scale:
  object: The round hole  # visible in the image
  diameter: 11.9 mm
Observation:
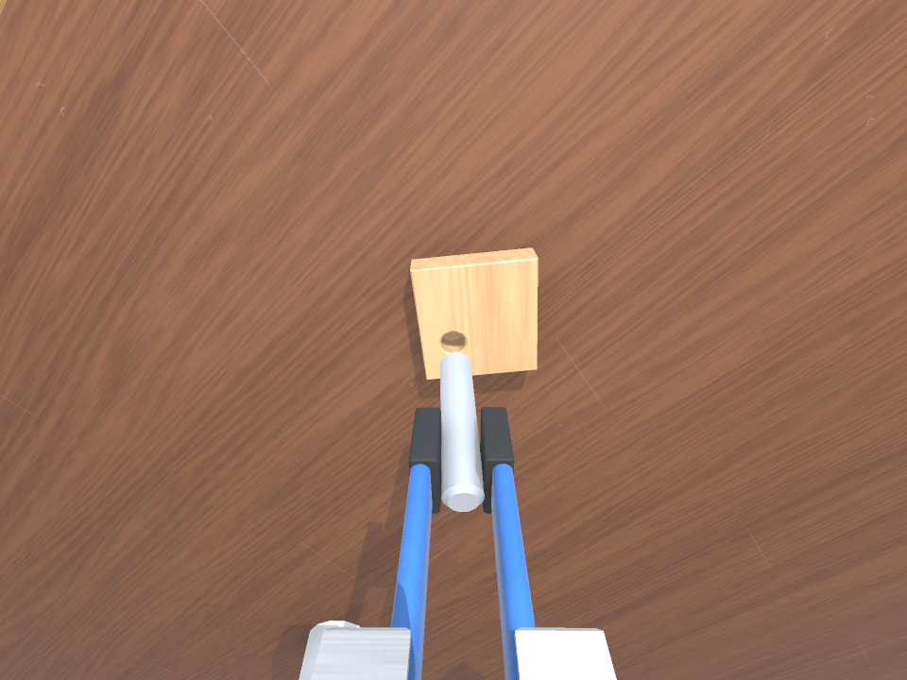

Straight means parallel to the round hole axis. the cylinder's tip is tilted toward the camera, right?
yes
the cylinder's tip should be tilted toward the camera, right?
no
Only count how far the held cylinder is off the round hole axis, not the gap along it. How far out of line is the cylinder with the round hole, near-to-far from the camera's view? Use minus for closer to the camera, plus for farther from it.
-18 mm
